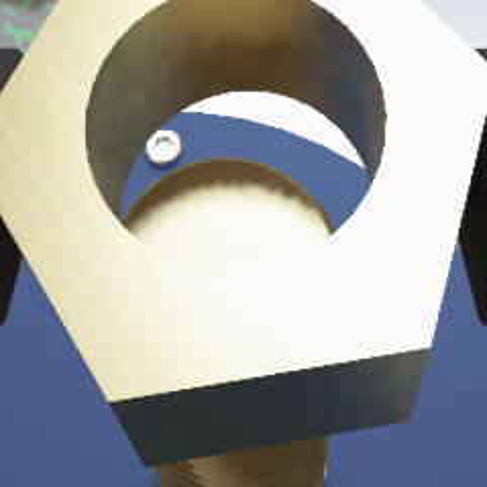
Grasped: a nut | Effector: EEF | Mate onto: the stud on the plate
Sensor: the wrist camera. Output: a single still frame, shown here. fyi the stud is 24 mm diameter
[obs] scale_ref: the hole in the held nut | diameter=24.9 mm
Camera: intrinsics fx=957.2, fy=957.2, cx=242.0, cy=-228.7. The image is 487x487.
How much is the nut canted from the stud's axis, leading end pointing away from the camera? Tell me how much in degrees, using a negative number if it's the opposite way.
+2

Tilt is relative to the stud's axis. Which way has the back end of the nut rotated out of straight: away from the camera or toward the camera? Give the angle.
Toward the camera, 2°

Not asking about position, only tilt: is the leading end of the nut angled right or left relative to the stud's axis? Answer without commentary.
right

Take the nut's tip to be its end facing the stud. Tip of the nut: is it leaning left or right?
Right.

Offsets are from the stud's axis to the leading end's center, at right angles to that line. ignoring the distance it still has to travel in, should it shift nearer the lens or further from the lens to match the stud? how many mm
nearer the lens, 4.3 mm

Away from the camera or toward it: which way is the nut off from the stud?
away

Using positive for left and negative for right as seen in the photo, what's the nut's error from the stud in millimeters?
-2.7 mm

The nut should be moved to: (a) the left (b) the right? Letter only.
a

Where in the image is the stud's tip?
[222, 270]

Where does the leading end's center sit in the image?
[246, 210]

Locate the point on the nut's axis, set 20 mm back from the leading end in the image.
[235, 112]

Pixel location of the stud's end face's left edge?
[109, 282]

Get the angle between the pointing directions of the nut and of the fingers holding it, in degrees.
67°

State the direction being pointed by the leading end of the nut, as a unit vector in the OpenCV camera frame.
[0.05, 0.72, 0.69]

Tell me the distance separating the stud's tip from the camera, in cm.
10.3 cm

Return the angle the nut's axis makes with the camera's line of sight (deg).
22°

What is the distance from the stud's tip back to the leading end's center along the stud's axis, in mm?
2.6 mm

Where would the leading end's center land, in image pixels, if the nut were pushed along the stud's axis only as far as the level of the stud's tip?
[247, 221]
